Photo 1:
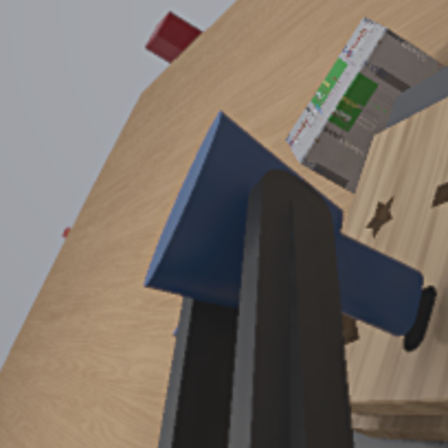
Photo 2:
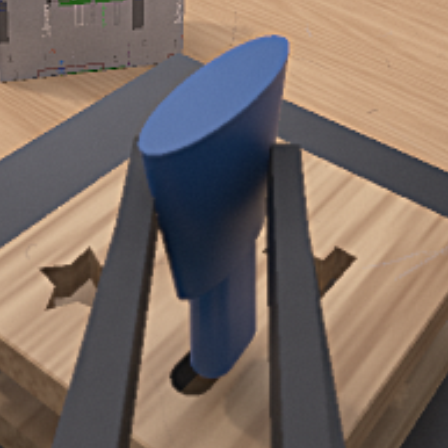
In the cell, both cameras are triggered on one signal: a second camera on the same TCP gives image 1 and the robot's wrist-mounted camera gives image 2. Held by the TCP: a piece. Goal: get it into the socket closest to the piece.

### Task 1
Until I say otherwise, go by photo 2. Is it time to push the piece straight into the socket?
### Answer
No. Tilt the piece's back end 3 degrees to the right and 2 degrees nearer to the camera, pivoting on its tip. Turn it 7 degrees clockwise, as seen from its back end. Shift the piece 3 mm to the left and 1 mm further from the camera. Then guide it straight in.
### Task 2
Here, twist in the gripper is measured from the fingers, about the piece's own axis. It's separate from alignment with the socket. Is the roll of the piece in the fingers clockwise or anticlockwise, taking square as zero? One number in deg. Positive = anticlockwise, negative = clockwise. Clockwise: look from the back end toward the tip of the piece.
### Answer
-29
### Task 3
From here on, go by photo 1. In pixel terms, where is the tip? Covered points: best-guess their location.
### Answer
(409, 304)
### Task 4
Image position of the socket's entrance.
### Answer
(419, 318)
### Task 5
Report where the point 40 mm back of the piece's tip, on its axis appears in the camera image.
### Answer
(211, 208)
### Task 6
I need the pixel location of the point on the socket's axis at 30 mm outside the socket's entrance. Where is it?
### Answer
(283, 250)
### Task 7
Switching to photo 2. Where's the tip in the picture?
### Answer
(224, 346)
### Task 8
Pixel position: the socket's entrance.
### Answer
(206, 362)
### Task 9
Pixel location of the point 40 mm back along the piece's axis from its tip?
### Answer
(221, 120)
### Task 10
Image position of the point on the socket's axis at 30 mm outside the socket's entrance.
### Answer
(214, 207)
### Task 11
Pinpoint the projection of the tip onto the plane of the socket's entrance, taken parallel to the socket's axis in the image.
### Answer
(222, 369)
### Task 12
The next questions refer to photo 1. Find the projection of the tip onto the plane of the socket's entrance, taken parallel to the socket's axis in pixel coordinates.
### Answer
(429, 313)
